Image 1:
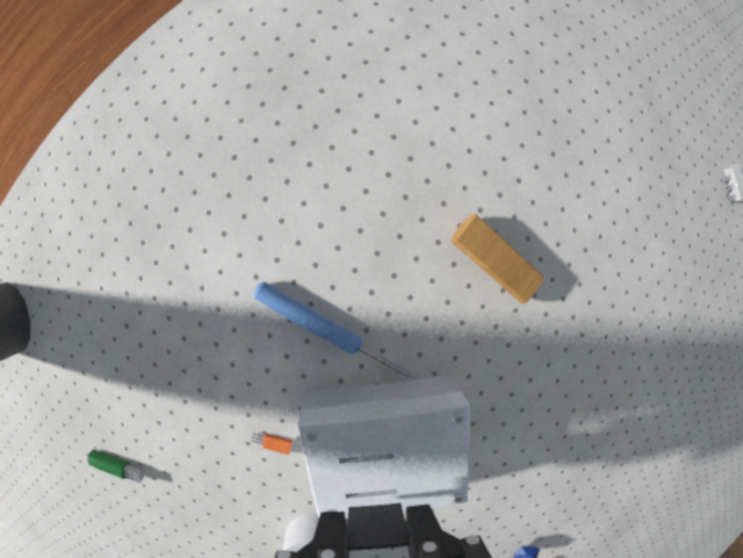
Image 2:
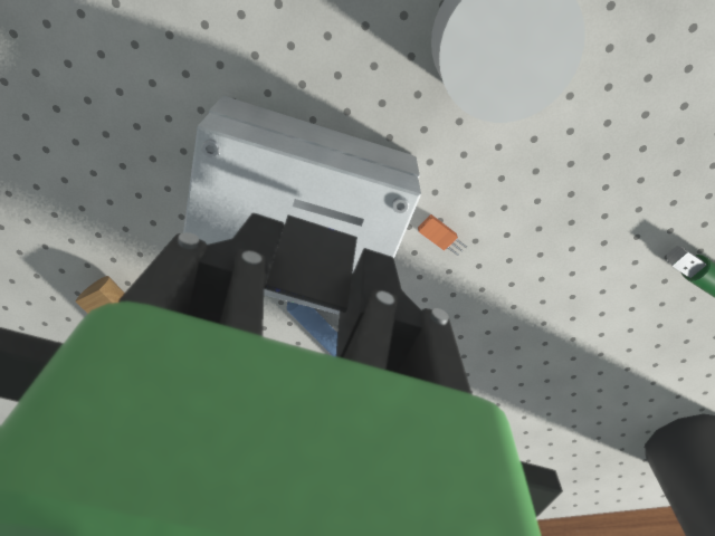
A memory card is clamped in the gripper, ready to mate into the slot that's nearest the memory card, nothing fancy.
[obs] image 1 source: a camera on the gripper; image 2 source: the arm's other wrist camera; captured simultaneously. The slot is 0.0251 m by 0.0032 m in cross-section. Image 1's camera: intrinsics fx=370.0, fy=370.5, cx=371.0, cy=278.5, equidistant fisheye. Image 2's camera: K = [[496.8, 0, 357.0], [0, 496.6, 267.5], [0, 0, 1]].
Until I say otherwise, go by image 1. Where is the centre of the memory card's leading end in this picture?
(374, 506)
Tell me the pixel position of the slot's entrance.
(371, 494)
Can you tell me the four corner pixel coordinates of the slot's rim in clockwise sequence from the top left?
(344, 493), (397, 488), (397, 493), (345, 498)
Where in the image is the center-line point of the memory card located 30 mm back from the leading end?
(378, 544)
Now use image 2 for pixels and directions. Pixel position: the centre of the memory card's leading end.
(322, 227)
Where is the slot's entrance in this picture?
(328, 212)
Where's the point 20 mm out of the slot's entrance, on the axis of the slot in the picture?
(323, 242)
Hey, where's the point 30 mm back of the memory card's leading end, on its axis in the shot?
(307, 294)
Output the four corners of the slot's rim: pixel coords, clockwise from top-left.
(294, 198), (364, 218), (361, 226), (292, 206)
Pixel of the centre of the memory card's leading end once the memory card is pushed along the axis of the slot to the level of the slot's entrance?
(324, 213)
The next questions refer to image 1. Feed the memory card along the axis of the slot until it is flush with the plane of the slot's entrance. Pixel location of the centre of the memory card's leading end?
(373, 492)
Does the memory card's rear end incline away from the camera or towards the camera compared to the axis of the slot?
towards
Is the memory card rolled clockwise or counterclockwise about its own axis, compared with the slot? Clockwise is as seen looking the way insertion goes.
clockwise
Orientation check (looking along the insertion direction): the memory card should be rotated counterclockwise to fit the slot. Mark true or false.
True
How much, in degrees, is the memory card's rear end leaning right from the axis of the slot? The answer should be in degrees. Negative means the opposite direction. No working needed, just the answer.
0
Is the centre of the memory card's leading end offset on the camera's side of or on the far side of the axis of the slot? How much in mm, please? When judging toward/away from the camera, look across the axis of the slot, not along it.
camera's side, 1 mm
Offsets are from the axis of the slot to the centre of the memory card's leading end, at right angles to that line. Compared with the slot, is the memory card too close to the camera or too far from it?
Too close
